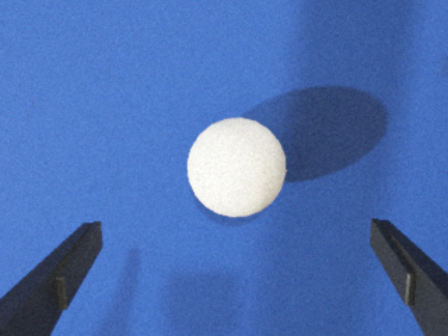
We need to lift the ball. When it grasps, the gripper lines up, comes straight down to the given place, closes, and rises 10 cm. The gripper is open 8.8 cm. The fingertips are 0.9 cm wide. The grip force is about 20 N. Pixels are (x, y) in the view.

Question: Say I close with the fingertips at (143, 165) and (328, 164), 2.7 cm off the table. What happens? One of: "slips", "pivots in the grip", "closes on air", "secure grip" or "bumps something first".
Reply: secure grip
